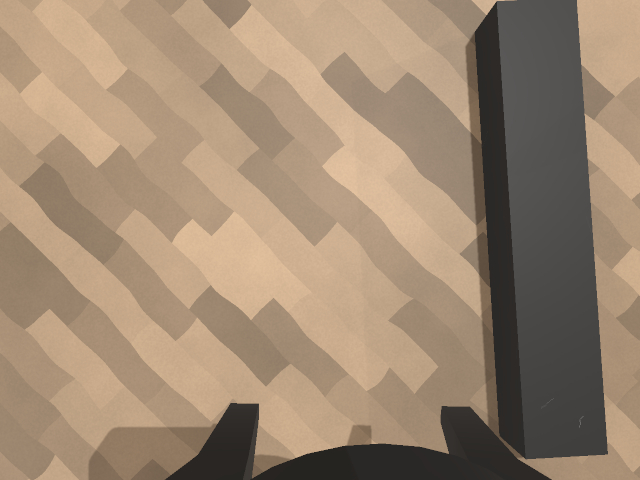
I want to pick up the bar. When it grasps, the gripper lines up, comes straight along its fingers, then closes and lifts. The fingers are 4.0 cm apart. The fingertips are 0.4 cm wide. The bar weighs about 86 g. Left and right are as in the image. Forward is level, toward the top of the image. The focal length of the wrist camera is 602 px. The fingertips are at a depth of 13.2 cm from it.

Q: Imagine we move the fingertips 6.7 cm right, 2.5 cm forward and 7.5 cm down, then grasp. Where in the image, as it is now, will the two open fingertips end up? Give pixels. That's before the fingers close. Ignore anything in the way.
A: [468, 285] and [582, 287]

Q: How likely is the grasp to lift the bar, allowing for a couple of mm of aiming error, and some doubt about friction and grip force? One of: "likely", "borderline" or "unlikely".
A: likely
